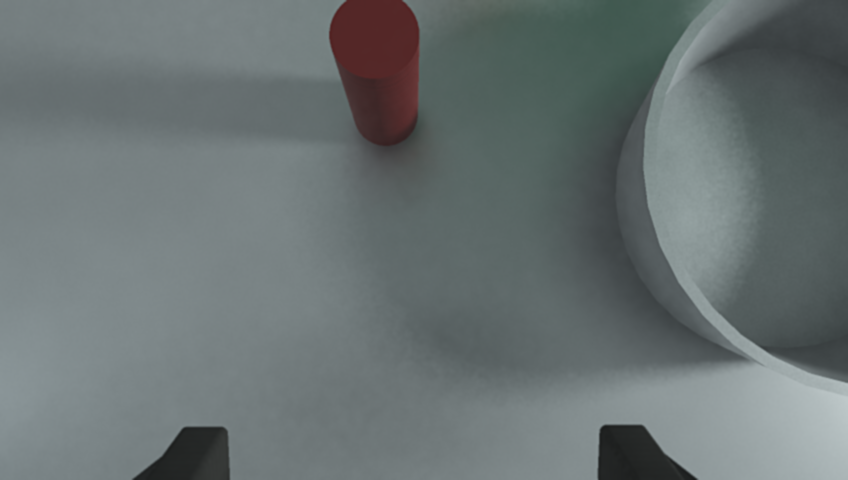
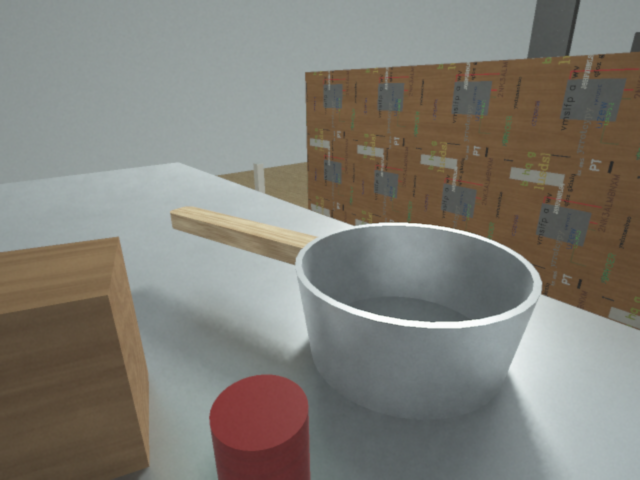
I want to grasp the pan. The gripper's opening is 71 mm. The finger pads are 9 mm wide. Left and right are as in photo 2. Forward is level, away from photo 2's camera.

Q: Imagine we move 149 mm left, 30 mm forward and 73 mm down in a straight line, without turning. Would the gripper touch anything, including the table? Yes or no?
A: No
